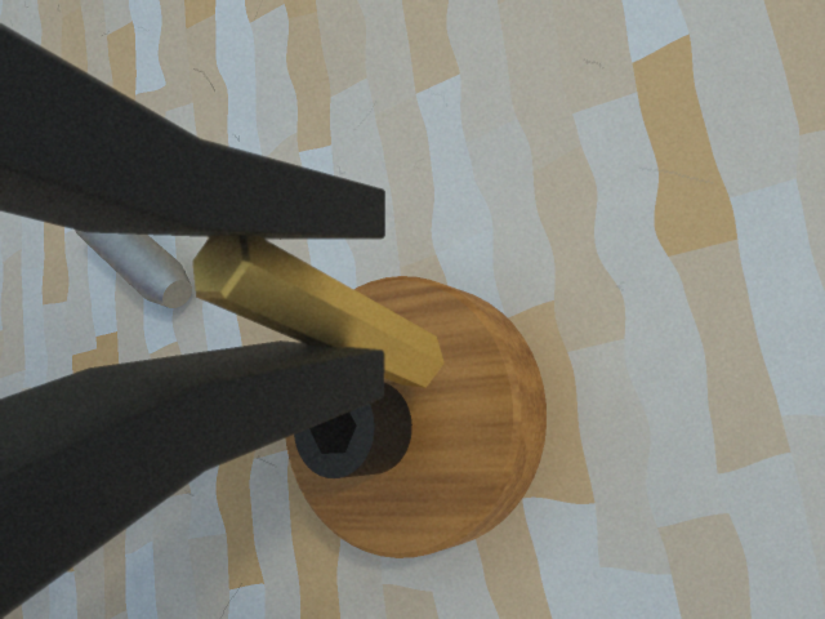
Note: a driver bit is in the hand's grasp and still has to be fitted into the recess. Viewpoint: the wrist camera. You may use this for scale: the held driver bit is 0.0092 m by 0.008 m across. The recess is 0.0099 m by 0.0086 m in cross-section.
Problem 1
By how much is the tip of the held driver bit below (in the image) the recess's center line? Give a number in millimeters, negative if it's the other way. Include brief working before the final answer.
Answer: Leading end at (420, 361), recess at (332, 427)
Gap along the axis ≈ 3.7 mm
Pushed straight in, it lands at (432, 363)
Its miss has a component of 69.5 px up in the image
Scale that way ≈ 6.19 px/mm
Offset = 69.5 / 6.19 = 11.2 mm
Answer: -11.2
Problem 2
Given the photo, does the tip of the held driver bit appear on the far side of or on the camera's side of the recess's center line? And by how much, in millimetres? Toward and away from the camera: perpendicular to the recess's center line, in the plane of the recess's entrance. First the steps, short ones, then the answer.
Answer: Leading end at (420, 361), recess at (332, 427)
Gap along the axis ≈ 3.7 mm
Pushed straight in, it lands at (432, 363)
Its miss has a component of 95.4 px towards the camera
Scale that way ≈ 5.14 px/mm
Offset = 95.4 / 5.14 = 18.6 mm
Answer: camera's side, 18.6 mm
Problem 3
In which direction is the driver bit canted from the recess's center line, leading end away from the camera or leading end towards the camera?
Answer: towards
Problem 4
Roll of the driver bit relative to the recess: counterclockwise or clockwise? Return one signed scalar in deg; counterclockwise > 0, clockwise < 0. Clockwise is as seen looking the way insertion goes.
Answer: -11
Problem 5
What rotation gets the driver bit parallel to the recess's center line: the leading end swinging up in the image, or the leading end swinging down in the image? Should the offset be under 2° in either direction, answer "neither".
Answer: up
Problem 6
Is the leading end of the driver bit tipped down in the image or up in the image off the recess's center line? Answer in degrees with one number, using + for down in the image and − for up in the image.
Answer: 11
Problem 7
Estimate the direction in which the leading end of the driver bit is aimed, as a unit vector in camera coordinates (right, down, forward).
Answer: [0.52, 0.31, 0.79]
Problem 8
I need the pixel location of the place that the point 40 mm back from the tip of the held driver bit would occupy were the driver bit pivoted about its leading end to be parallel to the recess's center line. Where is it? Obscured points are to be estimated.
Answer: (231, 334)
